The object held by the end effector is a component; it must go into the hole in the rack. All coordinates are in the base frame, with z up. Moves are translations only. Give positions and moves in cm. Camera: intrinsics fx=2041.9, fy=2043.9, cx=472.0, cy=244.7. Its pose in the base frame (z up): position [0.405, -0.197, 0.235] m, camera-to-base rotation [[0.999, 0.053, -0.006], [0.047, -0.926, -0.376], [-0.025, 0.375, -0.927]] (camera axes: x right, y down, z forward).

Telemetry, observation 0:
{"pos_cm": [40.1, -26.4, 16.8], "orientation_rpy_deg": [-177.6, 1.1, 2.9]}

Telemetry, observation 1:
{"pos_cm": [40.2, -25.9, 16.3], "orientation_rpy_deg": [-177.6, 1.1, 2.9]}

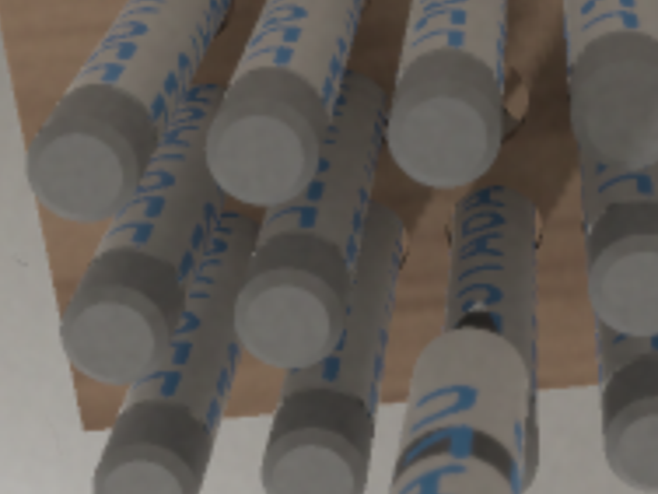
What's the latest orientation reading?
[-177.6, 1.1, 2.9]
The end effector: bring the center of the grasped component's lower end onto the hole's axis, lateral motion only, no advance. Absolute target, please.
[40.1, -25.5, 16.3]
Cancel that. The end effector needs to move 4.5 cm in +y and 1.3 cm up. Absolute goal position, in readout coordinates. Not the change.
[40.2, -21.4, 17.6]
